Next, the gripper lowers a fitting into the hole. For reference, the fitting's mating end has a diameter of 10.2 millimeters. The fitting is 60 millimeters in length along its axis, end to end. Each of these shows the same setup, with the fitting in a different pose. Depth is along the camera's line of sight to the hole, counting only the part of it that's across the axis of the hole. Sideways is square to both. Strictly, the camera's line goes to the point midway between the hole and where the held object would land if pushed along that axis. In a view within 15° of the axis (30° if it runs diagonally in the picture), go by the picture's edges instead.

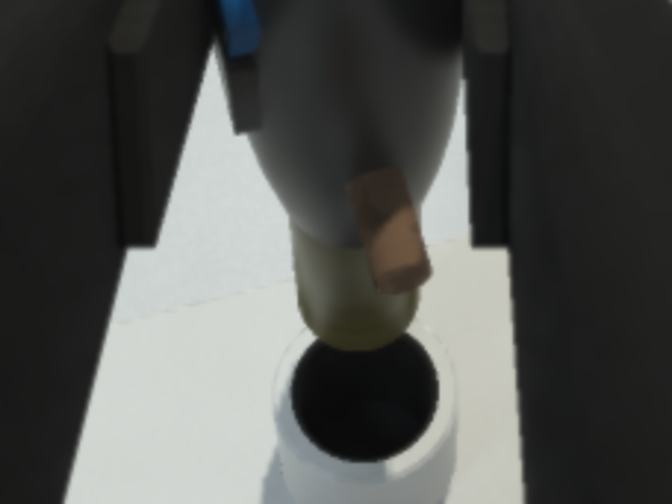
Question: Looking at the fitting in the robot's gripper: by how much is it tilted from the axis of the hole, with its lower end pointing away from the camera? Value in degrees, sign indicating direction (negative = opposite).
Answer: 0
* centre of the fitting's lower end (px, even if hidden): [358, 296]
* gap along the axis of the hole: 10.1 mm

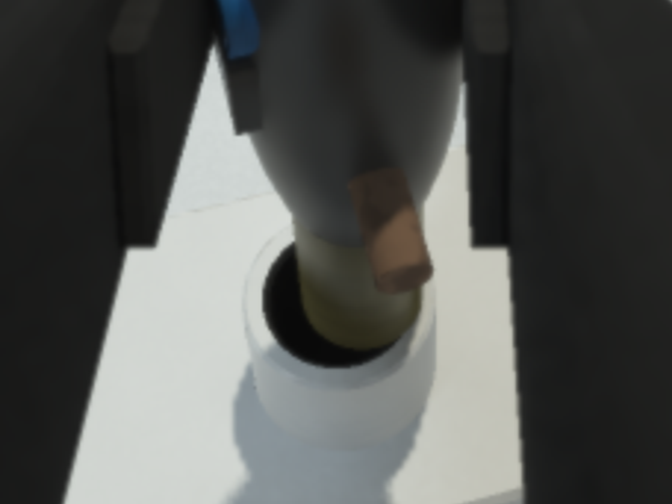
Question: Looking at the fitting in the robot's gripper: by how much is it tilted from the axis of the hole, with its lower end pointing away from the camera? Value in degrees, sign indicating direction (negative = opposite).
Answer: 0
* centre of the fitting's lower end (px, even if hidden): [363, 293]
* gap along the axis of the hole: 0.2 mm

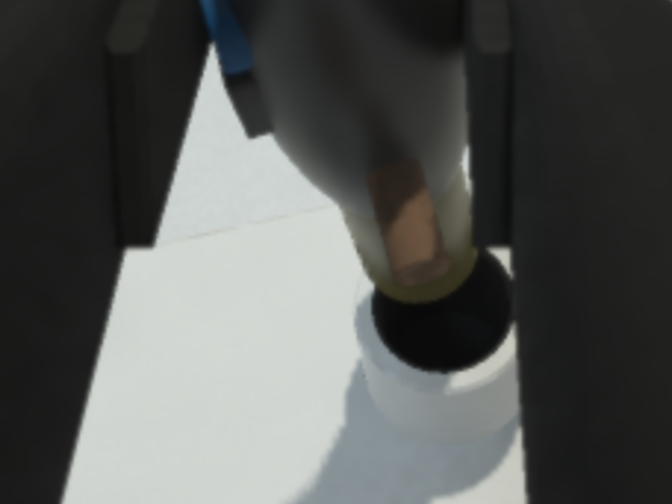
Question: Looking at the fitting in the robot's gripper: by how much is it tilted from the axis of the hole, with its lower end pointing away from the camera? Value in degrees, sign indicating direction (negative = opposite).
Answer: 3
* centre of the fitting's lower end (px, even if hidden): [419, 246]
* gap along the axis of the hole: 9.3 mm

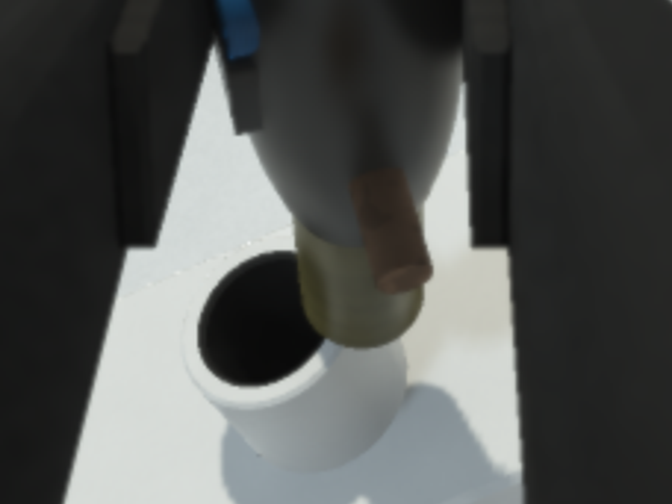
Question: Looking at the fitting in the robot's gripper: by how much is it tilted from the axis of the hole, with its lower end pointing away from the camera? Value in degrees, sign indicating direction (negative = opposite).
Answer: 15
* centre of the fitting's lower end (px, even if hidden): [363, 293]
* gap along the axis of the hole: 1.8 mm

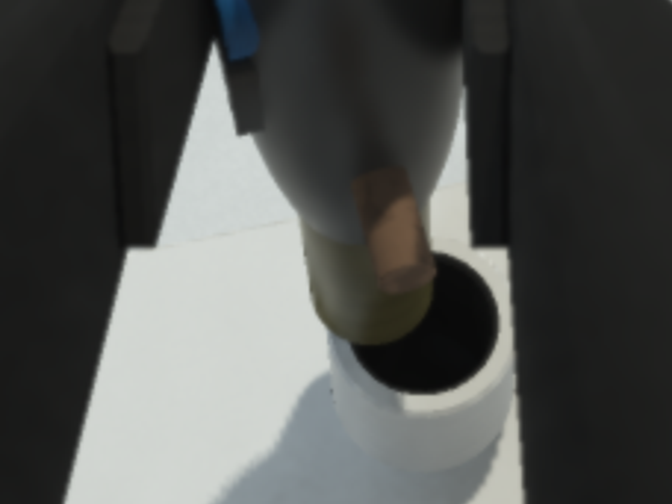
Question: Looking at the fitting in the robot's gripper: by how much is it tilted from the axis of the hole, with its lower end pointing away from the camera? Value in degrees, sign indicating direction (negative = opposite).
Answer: -1
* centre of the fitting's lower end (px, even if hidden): [371, 289]
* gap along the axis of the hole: 1.8 mm

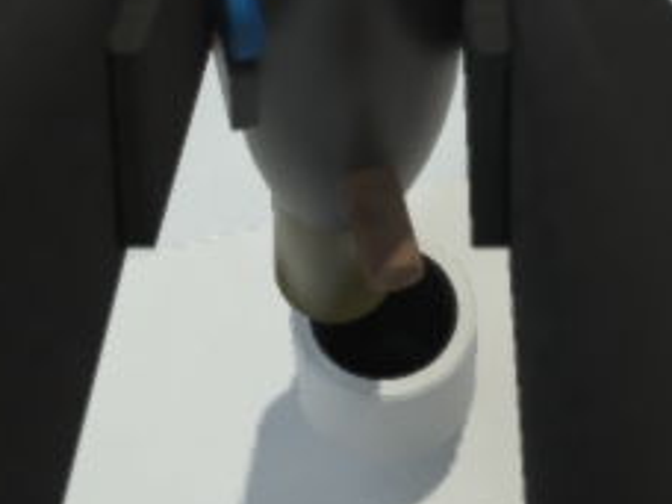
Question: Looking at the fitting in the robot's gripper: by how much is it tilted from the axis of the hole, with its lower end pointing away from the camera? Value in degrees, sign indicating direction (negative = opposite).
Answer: 5
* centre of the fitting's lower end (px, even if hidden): [334, 266]
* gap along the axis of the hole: 4.8 mm

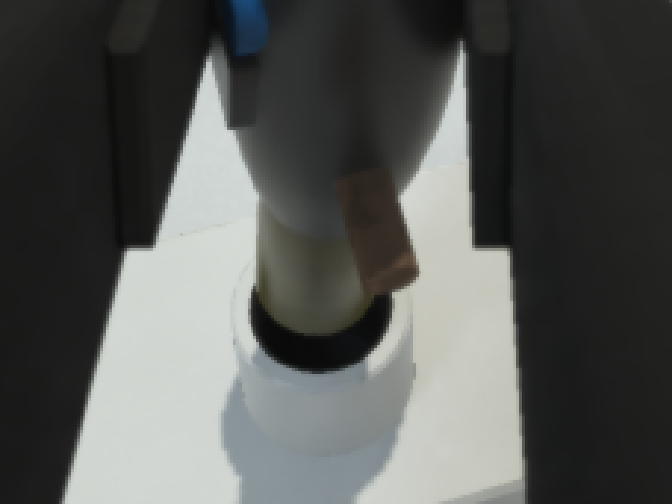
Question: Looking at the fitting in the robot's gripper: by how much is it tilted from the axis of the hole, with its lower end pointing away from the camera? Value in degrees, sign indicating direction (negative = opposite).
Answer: 5
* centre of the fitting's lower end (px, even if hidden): [316, 279]
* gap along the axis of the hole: 9.4 mm

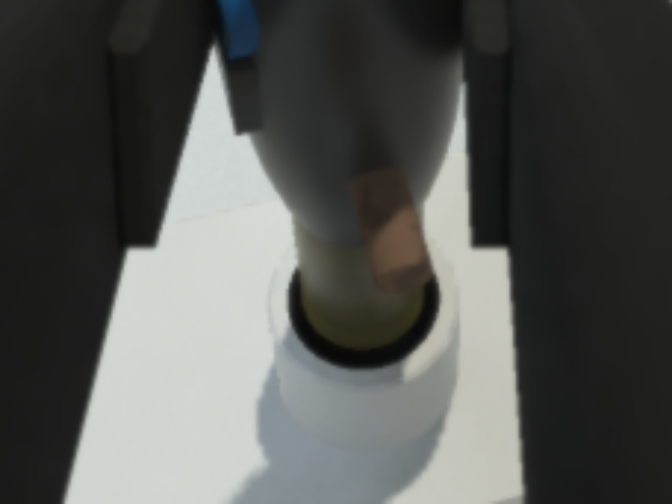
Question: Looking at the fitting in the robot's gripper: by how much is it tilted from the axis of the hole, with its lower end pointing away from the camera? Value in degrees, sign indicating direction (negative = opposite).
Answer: 0
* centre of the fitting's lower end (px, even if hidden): [363, 293]
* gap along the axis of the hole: 0.7 mm
